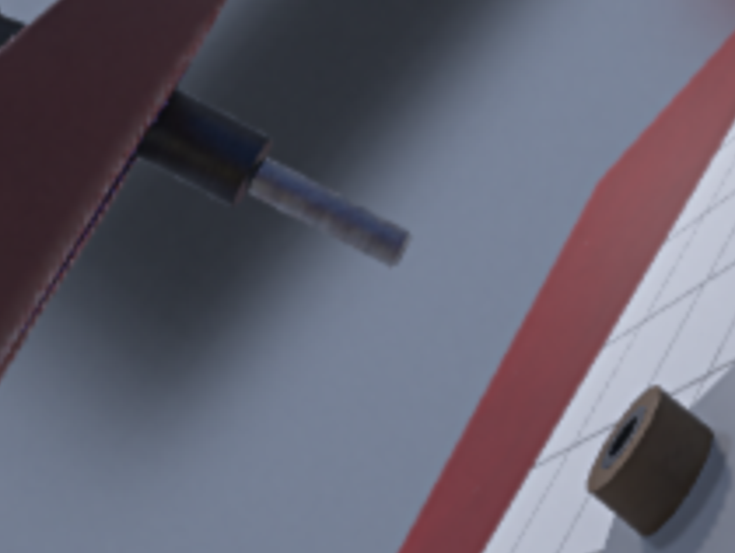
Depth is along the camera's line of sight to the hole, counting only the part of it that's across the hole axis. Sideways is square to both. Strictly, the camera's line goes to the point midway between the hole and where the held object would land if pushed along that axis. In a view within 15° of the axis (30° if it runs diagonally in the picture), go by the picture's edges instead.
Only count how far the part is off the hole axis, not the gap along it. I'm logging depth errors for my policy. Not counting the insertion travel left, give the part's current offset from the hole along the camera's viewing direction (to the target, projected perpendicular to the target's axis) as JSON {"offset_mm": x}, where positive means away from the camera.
{"offset_mm": -2.4}
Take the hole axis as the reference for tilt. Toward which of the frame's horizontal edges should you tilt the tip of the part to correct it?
Toward the bottom edge
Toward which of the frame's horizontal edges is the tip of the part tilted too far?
Toward the top edge
